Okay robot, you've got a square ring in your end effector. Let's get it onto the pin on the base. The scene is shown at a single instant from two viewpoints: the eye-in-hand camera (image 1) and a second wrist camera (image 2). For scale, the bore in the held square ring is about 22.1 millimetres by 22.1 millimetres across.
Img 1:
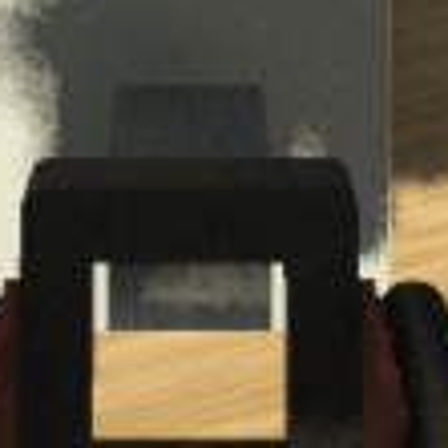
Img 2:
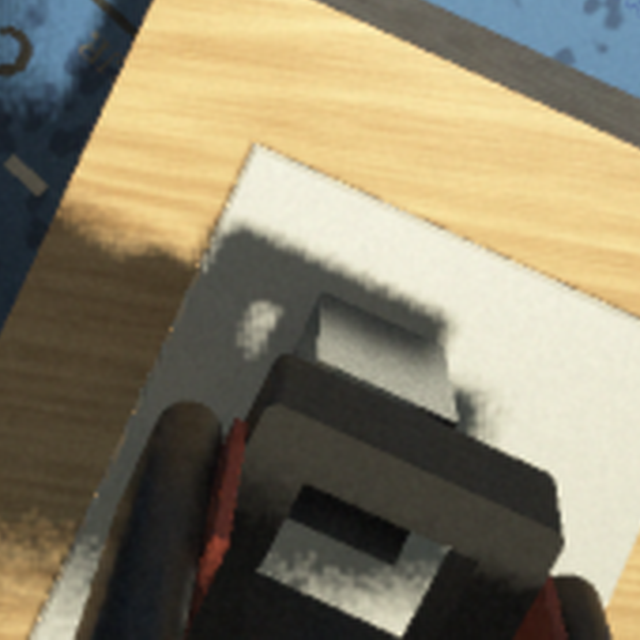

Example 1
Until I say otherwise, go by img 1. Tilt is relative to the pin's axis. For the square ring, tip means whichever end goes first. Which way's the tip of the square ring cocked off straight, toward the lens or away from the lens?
Away
